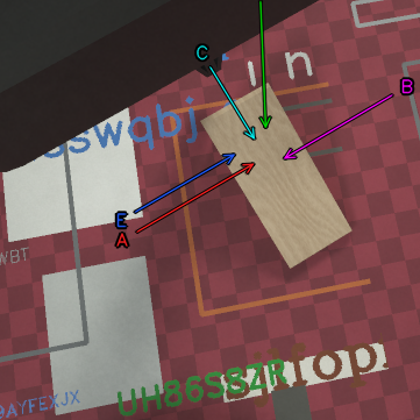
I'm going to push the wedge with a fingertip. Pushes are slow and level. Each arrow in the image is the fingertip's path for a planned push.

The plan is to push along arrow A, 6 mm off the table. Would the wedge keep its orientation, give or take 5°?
No.
